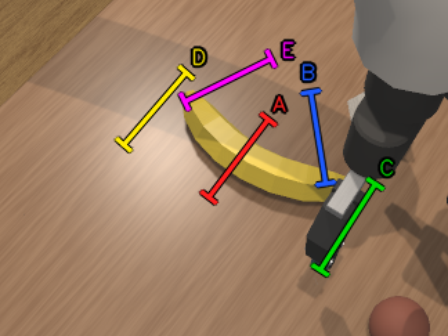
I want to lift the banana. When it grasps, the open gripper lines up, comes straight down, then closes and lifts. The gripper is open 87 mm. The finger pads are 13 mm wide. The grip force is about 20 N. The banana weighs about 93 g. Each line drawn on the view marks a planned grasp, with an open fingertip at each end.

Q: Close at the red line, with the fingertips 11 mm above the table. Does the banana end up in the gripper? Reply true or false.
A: true
